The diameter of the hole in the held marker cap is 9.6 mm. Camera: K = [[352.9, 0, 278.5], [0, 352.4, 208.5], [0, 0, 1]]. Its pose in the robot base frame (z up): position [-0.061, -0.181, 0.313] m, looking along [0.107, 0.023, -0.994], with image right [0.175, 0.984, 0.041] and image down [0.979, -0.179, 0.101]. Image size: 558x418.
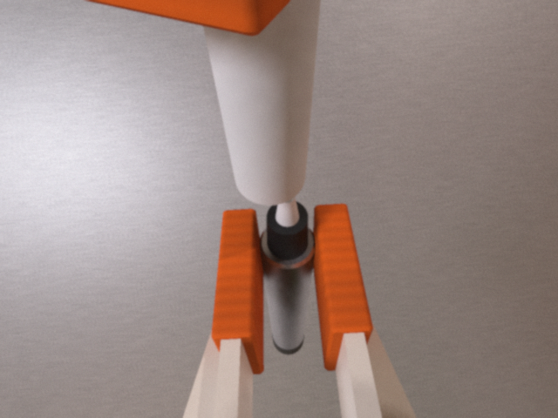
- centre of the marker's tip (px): [287, 196]
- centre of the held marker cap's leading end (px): [270, 176]
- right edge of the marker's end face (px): [294, 196]
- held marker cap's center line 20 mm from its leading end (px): [264, 72]
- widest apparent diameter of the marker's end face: 15 px
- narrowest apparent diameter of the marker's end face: 12 px
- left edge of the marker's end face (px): [279, 196]
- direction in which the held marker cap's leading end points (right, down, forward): [0.01, 0.51, 0.86]
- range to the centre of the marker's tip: 5.9 cm
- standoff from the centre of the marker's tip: 4 mm
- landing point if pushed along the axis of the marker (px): [271, 189]
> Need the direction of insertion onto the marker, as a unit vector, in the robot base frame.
[0.64, -0.06, -0.77]
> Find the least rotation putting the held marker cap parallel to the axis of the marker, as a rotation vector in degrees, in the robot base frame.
[0, -3, 0]
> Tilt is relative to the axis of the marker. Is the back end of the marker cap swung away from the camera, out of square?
No
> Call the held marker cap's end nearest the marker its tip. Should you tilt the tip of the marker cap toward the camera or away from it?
toward
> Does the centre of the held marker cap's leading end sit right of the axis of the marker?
no
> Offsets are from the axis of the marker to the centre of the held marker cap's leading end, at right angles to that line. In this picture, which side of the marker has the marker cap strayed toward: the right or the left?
It has strayed toward the left.
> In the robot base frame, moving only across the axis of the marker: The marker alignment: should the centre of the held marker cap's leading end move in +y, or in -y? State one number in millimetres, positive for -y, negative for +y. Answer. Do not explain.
-2
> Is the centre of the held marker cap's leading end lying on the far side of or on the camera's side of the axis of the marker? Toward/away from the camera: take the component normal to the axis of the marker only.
far side
